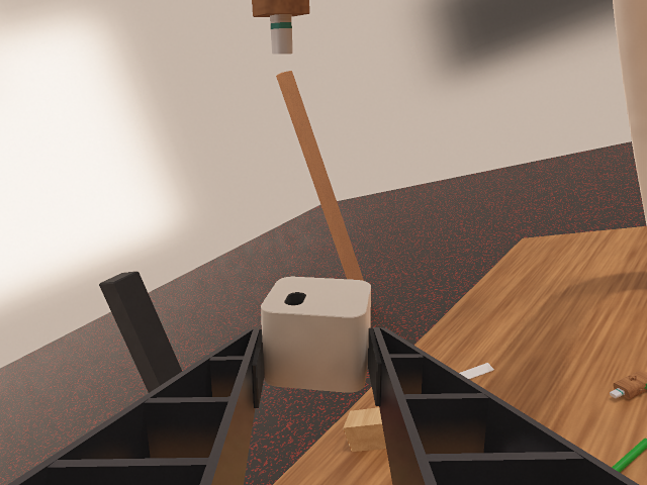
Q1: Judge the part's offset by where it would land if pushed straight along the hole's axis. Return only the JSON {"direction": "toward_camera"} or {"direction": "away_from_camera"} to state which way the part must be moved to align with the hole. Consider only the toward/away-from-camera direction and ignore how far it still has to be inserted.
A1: {"direction": "away_from_camera"}
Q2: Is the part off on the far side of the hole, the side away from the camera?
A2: No
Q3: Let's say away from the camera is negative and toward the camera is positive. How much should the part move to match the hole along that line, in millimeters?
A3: -5.7 mm
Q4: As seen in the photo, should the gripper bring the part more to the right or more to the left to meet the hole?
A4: It should bring it more to the right.
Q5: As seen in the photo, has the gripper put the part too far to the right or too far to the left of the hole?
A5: It has put it too far to the left.
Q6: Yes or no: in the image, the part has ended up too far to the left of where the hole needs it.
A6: Yes
